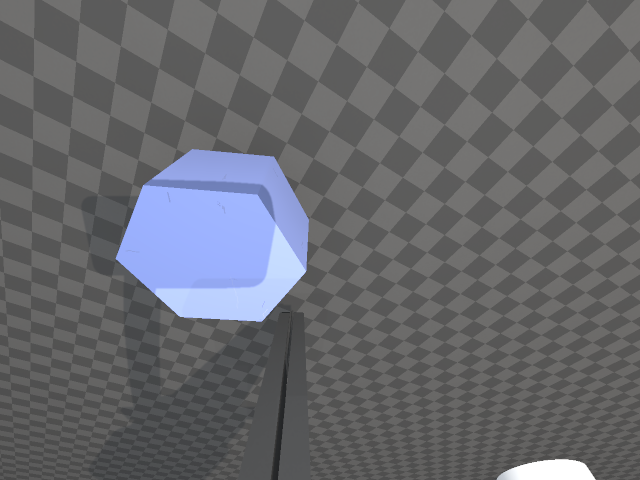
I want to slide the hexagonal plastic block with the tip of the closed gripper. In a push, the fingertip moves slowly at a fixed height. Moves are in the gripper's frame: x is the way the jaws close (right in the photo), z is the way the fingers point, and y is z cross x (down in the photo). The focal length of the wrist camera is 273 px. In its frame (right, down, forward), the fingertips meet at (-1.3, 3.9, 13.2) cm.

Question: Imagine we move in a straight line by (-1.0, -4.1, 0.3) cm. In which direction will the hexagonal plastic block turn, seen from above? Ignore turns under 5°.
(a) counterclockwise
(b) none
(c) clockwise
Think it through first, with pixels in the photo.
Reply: The push goes from (292, 319) to (264, 251).
In the photo, it goes mostly up.
The center of mass is at (227, 236). Projected to the push's height, it's at (229, 231).
The push's line passes right of the center of mass.
Pushing up, right of the center of mass, turns it counterclockwise.
Answer: a

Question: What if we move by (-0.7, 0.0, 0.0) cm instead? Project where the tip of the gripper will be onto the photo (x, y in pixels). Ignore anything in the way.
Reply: (278, 319)

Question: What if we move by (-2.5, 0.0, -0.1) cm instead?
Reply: (240, 320)

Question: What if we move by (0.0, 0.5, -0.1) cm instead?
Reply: (292, 327)

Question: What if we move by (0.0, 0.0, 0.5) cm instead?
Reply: (293, 311)

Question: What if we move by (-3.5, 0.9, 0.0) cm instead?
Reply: (224, 330)

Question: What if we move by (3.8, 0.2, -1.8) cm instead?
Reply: (376, 357)
